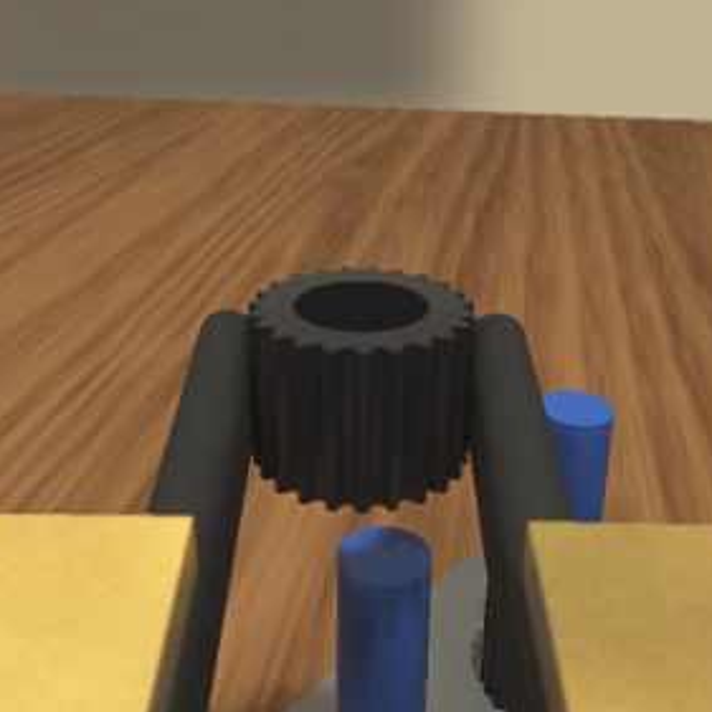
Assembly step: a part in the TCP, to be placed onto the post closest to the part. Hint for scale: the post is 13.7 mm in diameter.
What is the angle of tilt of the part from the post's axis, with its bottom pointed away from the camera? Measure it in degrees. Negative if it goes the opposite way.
0

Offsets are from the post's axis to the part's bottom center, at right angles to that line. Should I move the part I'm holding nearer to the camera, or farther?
I should move it farther.

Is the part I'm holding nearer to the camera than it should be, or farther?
It's nearer than it should be.

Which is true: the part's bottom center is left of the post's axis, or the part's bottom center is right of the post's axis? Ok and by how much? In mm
left, 3.6 mm

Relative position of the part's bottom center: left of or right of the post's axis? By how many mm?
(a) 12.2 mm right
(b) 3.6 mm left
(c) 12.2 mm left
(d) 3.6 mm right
b

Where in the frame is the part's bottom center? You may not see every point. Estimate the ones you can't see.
[359, 451]

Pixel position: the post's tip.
[384, 554]

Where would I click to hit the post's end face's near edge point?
[384, 586]

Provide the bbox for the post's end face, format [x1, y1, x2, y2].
[336, 526, 432, 586]

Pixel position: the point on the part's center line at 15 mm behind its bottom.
[360, 349]

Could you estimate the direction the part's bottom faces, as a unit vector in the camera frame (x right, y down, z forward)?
[-0.01, 0.94, 0.34]

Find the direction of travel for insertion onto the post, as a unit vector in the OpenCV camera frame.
[-0.01, 0.94, 0.34]

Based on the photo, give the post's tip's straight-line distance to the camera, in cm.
14.3 cm

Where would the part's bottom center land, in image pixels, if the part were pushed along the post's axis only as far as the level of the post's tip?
[358, 561]
